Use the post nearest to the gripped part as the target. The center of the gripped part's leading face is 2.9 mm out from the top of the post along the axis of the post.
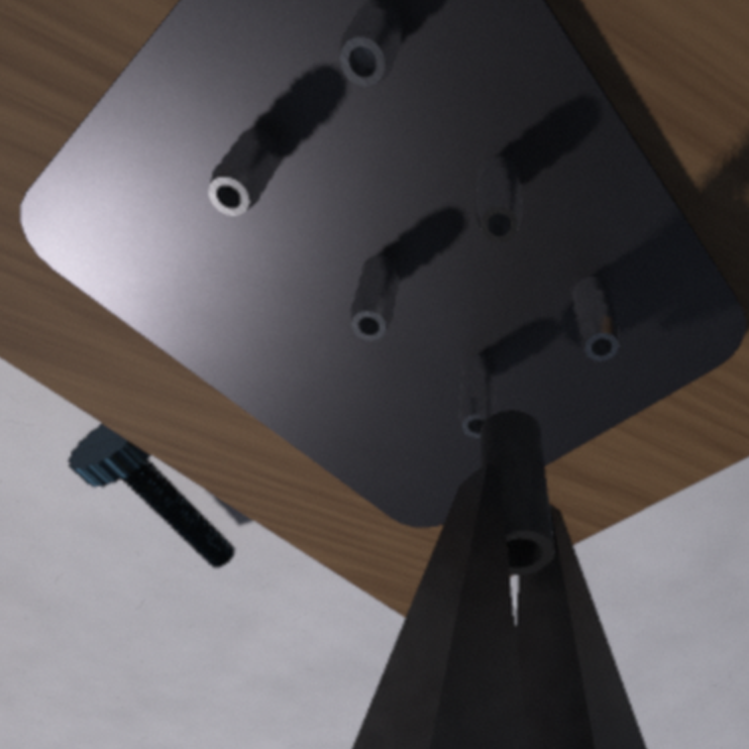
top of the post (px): (477, 426)
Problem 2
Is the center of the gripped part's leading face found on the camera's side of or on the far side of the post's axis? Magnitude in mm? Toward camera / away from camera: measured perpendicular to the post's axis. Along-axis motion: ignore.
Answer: 0.6 mm to the camera's side
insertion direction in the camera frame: [-0.01, -0.69, 0.73]
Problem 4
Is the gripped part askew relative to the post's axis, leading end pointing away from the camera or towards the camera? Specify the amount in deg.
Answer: 2 degrees towards
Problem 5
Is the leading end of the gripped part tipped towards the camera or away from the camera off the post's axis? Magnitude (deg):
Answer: 2 degrees towards
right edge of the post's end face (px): (492, 426)
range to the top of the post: 16.1 cm
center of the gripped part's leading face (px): (510, 432)
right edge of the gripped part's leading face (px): (540, 432)
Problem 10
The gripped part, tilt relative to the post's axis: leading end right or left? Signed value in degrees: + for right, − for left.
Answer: -2
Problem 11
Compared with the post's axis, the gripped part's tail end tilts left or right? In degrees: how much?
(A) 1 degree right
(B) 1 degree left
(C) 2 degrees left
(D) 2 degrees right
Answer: D
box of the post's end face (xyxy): [462, 414, 492, 437]
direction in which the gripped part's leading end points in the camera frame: [-0.04, -0.71, 0.70]
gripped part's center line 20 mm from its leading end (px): (515, 498)
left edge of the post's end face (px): (462, 426)
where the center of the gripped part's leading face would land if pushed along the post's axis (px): (510, 424)
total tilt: 3 degrees
